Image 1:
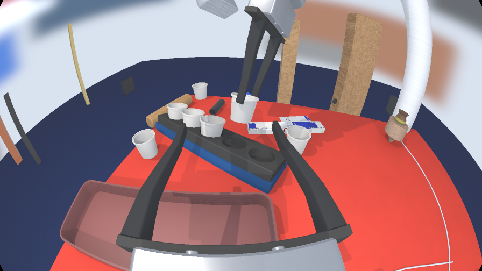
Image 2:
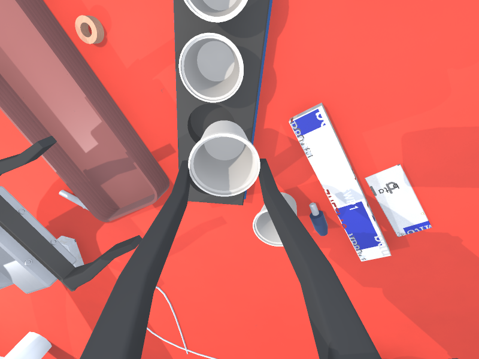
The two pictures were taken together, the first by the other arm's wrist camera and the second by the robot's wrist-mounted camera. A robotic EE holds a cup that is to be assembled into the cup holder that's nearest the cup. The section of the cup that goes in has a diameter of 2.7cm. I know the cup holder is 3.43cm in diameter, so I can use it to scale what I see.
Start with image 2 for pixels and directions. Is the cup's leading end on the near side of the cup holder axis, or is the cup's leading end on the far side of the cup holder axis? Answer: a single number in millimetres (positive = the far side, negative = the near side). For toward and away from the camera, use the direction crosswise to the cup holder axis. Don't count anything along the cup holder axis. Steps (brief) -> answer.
Image 2: leading end at [224, 141], cup holder at [211, 127]
Image 1: leading end at [240, 120], cup holder at [234, 142]
Let g be the gap along the axis, d the offset away from image 2's camera, and s the offset to the right in image 2
s ≈ 10.0 mm
In image 2 it looks 6.1 mm out along the axis: 0.36 g + 0.93 d - 0.07 s = 6.1
In image 1 it looks 30.7 mm out along the axis: 0.9 g - 0.27 d + 0.35 s = 30.7
Solving: g = 29.0 mm, d = -3.9 mm
So: -3.9
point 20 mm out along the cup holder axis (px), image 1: [236, 128]
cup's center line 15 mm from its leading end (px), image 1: [242, 109]
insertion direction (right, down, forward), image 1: [-0.16, 0.90, 0.40]
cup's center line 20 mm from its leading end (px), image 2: [224, 156]
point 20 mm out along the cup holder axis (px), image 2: [208, 138]
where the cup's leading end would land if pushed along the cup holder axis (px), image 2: [226, 125]
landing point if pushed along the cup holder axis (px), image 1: [237, 139]
